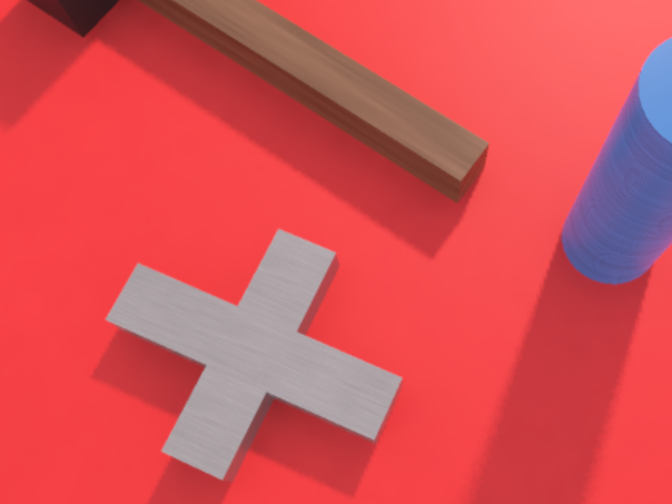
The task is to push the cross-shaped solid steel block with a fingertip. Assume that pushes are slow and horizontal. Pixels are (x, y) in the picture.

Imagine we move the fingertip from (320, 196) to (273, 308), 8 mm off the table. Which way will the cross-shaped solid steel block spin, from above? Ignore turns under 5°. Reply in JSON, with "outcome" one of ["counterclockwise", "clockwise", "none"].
{"outcome": "none"}
